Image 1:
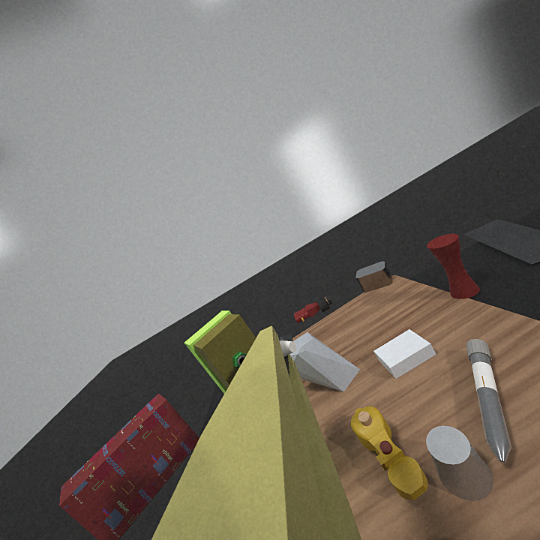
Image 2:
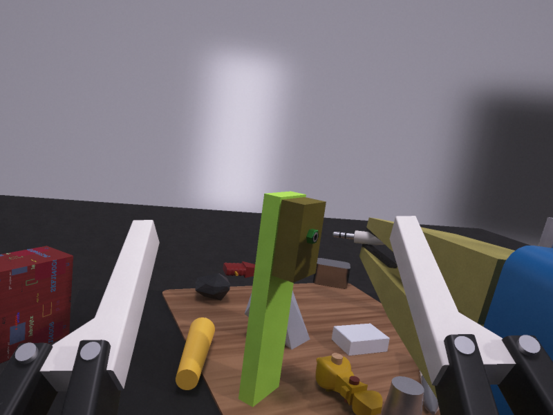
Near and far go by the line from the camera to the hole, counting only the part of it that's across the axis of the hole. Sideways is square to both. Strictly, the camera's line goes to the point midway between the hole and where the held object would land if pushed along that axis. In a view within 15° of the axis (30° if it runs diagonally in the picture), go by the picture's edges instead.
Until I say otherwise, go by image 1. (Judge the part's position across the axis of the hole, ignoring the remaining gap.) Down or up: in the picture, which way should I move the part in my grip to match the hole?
down
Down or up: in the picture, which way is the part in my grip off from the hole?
up
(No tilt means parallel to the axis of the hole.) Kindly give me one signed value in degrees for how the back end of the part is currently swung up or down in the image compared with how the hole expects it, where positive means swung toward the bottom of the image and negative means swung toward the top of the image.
-14.8°
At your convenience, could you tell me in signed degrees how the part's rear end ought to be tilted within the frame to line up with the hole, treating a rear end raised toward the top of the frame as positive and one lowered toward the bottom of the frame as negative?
-14.8°
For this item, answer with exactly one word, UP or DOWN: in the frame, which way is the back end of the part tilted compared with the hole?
UP
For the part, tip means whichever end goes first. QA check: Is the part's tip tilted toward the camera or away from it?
The tip is tilted 2.7° toward the camera.
